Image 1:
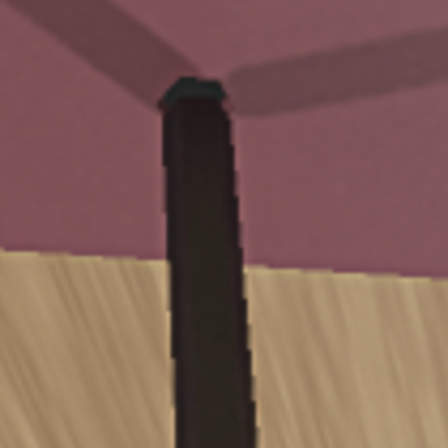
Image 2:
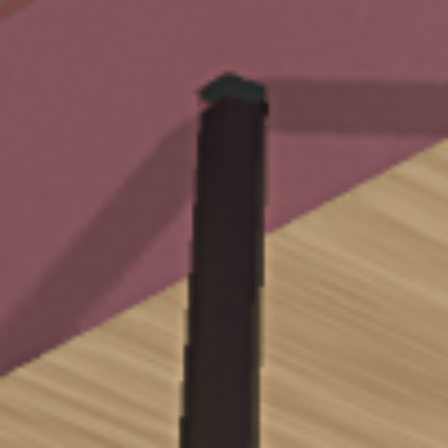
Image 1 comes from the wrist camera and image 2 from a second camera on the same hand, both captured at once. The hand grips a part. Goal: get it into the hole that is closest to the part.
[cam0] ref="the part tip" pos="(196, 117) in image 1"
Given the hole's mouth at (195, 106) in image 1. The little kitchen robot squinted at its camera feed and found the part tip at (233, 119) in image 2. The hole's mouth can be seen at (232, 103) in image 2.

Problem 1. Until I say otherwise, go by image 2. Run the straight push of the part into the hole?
Not yet. Roll the part 5° clockwise, as seen from its rear end. Then guide it straight in.
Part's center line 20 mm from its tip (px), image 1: (208, 304)
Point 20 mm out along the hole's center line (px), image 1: (206, 289)
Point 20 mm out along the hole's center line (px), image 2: (223, 298)
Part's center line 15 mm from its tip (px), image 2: (227, 264)
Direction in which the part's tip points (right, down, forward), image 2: [0.00, -0.70, 0.72]
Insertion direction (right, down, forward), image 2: [0.00, -0.70, 0.72]
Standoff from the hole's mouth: 1.6 mm
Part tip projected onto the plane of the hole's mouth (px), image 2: (234, 105)
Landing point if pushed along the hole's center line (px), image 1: (195, 104)
